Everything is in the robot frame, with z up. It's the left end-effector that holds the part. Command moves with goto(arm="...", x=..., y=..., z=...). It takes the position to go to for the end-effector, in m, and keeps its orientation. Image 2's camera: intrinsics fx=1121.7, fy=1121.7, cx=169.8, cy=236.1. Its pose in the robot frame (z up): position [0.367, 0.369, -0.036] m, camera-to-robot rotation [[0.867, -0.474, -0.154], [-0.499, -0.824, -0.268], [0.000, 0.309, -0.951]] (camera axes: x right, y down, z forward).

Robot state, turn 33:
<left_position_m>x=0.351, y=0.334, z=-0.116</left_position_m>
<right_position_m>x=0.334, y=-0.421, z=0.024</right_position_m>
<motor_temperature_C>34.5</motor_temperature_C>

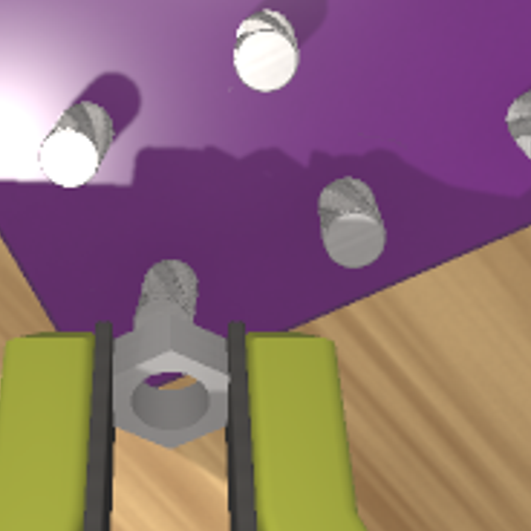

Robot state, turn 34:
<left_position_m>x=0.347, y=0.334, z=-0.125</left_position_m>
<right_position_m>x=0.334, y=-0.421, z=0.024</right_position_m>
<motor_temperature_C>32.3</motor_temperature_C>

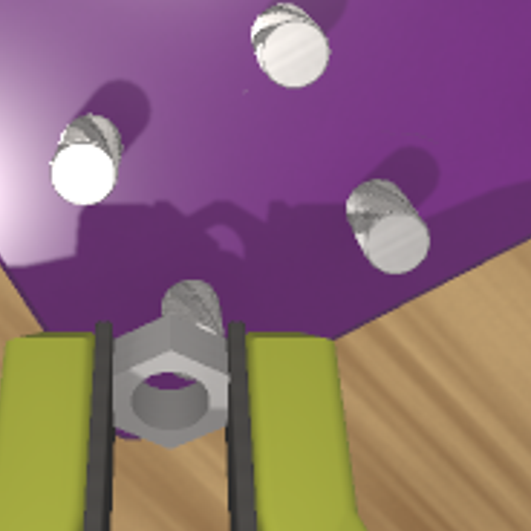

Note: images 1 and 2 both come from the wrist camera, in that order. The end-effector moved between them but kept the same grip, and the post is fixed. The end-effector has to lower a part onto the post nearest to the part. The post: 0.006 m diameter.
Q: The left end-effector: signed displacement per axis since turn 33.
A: x=-0.004, y=0.000, z=-0.009

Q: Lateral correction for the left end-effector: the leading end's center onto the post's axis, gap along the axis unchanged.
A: goto(arm="left", x=0.348, y=0.332, z=-0.125)
